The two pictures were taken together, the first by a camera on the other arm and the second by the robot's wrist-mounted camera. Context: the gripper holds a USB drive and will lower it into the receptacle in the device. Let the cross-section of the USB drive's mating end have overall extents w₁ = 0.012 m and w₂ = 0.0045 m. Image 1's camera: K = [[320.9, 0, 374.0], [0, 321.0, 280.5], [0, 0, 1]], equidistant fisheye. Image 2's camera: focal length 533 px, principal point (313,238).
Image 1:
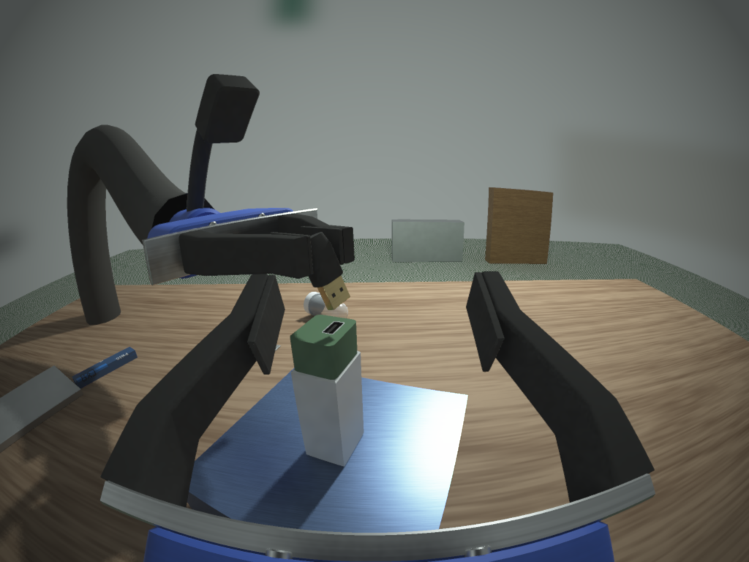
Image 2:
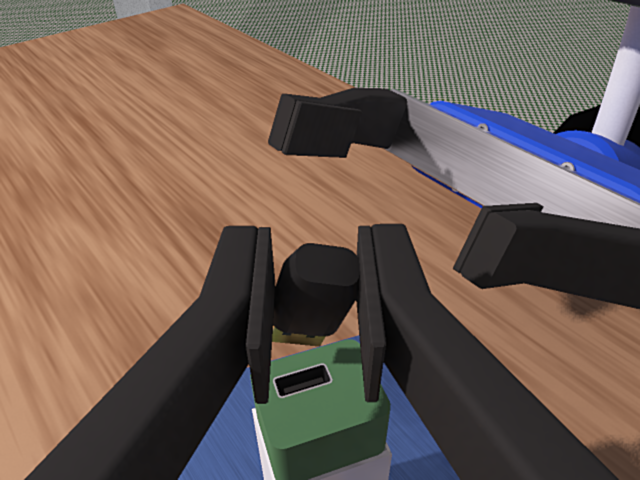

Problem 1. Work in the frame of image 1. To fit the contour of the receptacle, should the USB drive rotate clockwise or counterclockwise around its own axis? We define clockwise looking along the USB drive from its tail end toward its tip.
Counterclockwise

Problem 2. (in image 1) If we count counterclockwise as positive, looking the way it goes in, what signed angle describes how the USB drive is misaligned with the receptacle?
-19°

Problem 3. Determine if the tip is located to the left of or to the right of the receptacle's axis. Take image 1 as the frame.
Right

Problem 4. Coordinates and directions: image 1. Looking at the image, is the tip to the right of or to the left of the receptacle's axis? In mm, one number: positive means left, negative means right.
-3.4

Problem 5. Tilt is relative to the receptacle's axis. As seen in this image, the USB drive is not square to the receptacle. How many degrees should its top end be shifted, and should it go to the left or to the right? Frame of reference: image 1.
21 degrees, to the right

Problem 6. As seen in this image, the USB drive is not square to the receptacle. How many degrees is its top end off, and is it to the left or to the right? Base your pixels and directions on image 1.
21 degrees, to the left

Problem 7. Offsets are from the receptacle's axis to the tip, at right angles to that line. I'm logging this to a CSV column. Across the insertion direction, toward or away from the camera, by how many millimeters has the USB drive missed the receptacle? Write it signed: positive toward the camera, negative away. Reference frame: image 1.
1.5

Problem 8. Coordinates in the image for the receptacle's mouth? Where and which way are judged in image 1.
(333,327)

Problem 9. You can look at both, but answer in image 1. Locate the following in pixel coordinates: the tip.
(339,303)

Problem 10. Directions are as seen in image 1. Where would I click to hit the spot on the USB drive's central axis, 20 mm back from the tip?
(321,264)

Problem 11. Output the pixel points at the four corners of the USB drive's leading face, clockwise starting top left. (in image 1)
(327,310), (344,297), (350,296), (333,310)

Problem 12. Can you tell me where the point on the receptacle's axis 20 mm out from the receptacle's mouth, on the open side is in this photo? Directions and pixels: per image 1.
(331,287)

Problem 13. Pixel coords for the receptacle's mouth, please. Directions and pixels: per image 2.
(302,380)

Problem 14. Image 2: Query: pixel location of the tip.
(294,335)

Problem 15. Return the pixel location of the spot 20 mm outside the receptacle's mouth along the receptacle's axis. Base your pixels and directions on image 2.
(299,325)

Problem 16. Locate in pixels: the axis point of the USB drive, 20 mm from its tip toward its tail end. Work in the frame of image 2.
(312,296)

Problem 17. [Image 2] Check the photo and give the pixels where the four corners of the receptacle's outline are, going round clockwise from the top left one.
(273,379), (324,364), (331,381), (280,397)

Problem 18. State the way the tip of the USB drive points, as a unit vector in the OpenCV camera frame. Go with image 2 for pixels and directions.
[-0.21, 0.53, 0.82]

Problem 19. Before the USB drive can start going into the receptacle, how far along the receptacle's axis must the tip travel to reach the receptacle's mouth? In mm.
12.6 mm

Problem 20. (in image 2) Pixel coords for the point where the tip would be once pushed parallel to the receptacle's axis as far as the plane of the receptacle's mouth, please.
(296,368)

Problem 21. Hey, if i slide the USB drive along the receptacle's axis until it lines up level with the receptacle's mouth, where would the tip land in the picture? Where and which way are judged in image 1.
(340,328)
